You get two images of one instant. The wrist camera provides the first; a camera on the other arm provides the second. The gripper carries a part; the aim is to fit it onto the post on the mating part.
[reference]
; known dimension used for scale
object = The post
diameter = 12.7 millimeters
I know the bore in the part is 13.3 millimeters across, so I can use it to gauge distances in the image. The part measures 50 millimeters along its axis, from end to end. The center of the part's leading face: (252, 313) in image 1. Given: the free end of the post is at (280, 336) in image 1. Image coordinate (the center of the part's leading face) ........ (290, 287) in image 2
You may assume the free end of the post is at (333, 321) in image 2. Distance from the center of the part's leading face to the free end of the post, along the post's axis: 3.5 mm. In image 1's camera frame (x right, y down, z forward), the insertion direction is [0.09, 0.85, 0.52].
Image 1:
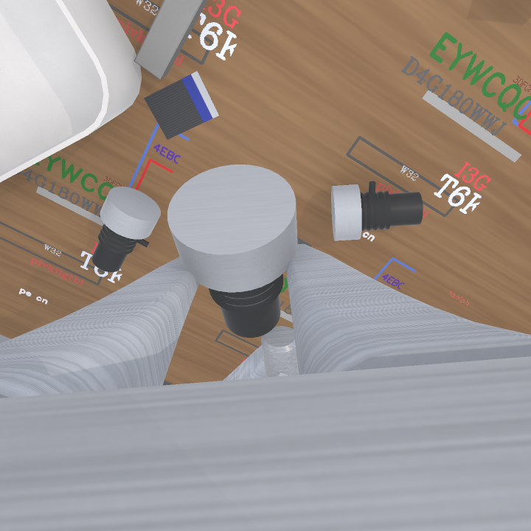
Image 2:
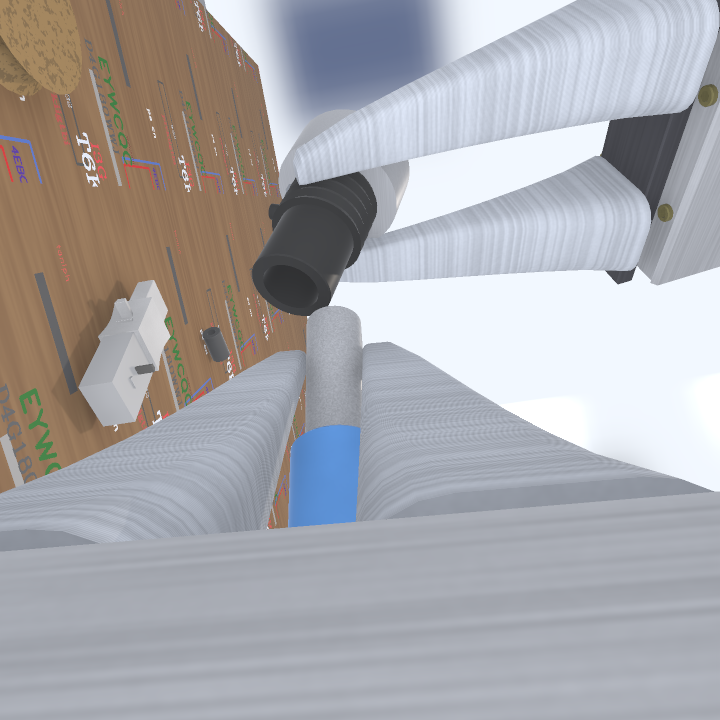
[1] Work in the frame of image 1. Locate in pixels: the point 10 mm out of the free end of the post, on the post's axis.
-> (277, 311)
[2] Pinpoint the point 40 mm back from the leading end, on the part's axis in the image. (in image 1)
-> (236, 232)
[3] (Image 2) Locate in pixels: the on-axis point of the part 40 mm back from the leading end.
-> (342, 185)
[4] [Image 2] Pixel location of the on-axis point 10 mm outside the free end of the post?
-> (333, 291)
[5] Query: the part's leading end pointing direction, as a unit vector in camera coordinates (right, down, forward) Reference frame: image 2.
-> [-0.27, 0.75, -0.60]
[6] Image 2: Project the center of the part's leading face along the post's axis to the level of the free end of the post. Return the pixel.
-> (290, 297)
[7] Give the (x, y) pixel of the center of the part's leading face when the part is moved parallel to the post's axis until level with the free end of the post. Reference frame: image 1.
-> (253, 321)
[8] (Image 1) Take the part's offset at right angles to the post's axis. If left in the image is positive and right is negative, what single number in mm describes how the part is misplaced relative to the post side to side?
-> +8.3 mm
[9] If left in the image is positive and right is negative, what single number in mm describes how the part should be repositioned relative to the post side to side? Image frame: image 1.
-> -8.3 mm
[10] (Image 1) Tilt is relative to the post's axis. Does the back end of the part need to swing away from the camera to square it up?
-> Yes
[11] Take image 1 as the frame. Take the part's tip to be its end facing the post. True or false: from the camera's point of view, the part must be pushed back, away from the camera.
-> False
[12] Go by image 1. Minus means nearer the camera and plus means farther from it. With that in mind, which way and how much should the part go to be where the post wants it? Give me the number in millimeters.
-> -9.3 mm
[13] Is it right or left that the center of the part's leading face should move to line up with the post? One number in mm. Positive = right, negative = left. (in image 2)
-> 10.0
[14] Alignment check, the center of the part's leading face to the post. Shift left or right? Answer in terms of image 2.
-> Right
